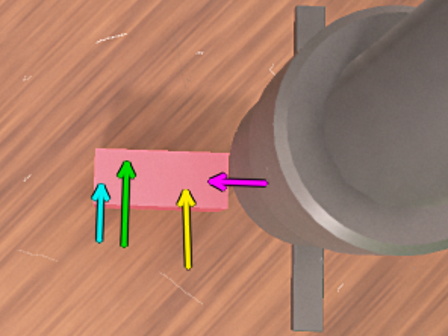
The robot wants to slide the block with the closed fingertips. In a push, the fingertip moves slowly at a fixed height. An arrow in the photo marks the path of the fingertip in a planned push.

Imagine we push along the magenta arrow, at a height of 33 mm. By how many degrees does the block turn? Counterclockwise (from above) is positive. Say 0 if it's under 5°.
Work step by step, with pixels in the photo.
The push goes from [264, 183] to [211, 181].
In the photo, it goes mostly left.
The center of mass is at [158, 181].
The push's line passes through the center of mass.
Pushing left, through the center of mass, slides it with almost no turn.
Answer: 0
